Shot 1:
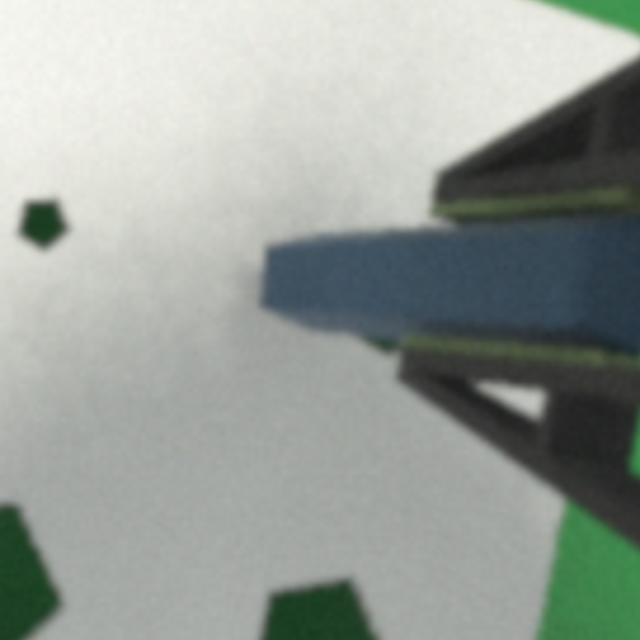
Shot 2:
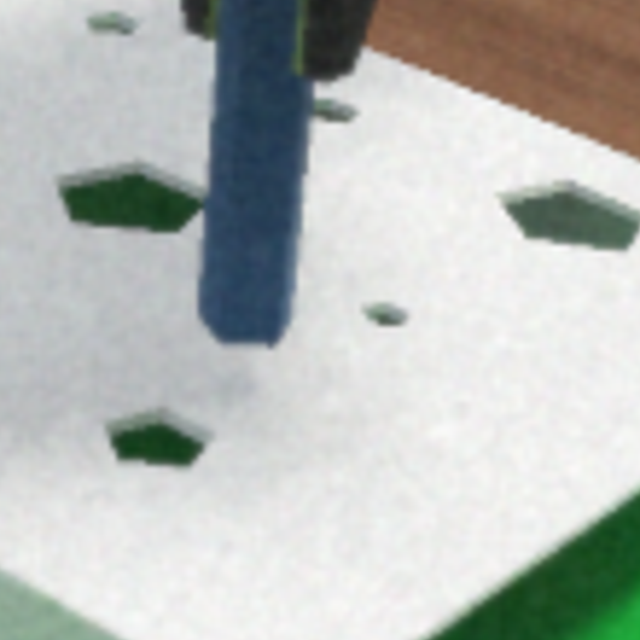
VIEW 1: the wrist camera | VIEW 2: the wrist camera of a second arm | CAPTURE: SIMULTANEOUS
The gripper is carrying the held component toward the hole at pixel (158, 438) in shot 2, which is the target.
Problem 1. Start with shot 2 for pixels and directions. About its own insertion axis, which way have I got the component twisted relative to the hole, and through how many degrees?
Counterclockwise, through 7 degrees.
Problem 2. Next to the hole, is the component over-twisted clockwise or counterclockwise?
counterclockwise
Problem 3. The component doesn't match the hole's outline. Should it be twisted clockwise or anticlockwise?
clockwise
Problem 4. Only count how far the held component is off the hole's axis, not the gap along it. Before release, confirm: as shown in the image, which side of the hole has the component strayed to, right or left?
Right
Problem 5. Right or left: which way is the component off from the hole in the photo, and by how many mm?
Right, 7.1 mm
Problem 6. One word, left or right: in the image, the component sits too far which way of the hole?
right
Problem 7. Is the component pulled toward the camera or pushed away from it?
pushed
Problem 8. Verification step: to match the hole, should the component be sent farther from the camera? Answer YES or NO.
NO
